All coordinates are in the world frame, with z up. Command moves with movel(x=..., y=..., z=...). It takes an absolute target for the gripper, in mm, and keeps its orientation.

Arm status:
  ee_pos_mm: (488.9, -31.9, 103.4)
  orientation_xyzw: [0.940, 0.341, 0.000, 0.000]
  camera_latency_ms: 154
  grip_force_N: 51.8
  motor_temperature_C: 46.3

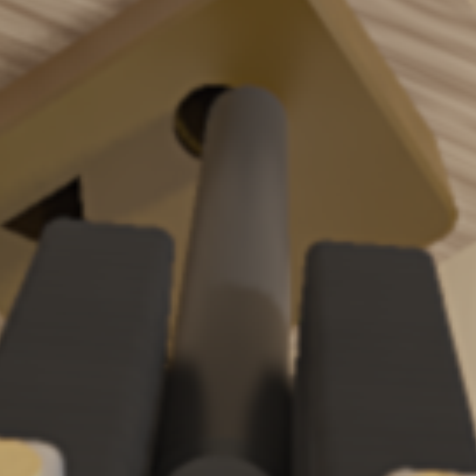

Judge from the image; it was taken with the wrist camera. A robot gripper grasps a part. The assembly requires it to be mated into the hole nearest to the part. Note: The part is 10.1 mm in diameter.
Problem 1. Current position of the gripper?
(488.9, -31.9, 103.4)
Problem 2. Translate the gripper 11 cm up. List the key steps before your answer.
Now at (488.9, -31.9, 103.4)
Move by (0.0, 0.0, 110.0)
x: 488.9 + 0.0 = 488.9
y: -31.9 + 0.0 = -31.9
z: 103.4 + 110.0 = 213.4
Answer: movel(x=488.9, y=-31.9, z=213.4)
